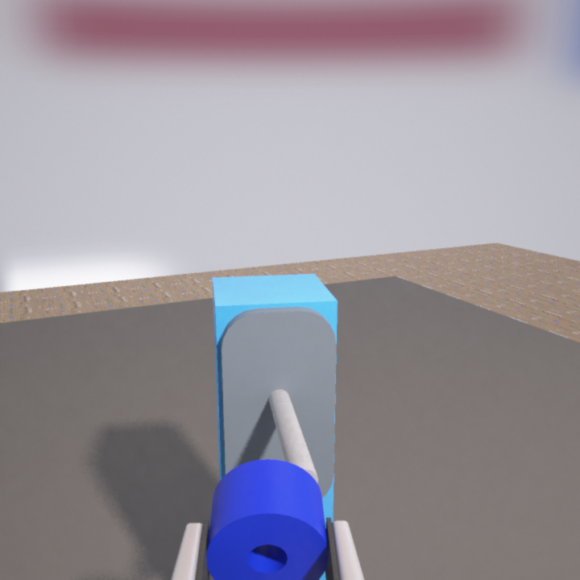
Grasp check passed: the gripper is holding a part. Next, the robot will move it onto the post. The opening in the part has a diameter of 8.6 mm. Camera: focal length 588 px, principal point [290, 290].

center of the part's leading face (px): [267, 501]
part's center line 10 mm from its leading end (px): [267, 534]
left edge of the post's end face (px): [291, 485]
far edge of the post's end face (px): [307, 492]
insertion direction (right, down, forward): [-0.15, -0.25, 0.96]
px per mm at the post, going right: 3.8
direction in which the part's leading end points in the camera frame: [-0.04, -0.42, 0.91]

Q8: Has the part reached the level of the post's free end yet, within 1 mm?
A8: no
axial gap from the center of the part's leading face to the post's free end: 10 mm
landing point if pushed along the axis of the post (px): [262, 477]

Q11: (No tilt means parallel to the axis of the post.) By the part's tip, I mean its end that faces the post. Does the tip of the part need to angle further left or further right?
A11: Further left

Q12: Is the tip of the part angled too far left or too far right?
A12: Too far right

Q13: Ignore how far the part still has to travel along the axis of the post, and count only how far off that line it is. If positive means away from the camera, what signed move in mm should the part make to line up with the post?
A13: +5 mm

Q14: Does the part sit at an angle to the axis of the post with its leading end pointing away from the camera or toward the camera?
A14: toward

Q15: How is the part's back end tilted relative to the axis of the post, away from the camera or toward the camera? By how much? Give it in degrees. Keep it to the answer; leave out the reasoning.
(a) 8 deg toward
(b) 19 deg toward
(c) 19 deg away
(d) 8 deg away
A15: d

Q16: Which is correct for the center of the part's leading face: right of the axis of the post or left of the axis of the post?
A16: left
